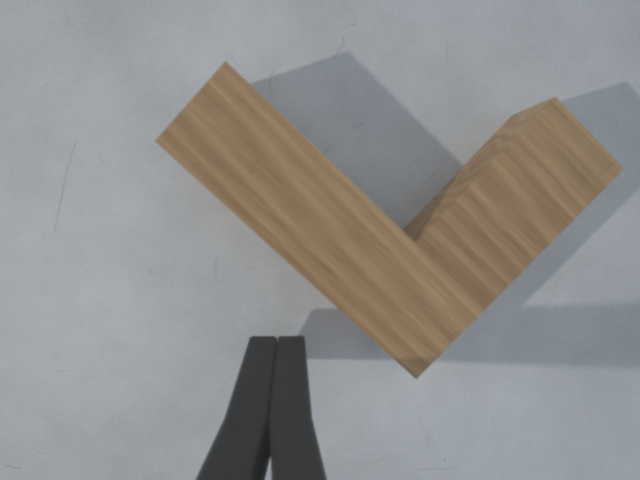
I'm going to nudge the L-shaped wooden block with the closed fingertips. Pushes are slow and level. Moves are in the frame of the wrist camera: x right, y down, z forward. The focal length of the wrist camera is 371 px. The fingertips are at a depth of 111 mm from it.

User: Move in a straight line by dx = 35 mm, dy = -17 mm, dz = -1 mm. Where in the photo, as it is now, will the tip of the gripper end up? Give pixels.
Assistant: (397, 299)

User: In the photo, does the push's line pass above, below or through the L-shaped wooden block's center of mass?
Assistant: Below it

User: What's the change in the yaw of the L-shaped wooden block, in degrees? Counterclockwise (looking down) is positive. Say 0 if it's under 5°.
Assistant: 20

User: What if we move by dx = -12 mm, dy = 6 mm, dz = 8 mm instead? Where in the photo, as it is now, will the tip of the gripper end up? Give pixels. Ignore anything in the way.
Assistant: (242, 366)

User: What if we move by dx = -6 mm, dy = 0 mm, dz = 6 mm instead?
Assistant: (262, 349)

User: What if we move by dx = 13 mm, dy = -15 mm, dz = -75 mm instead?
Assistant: (325, 444)
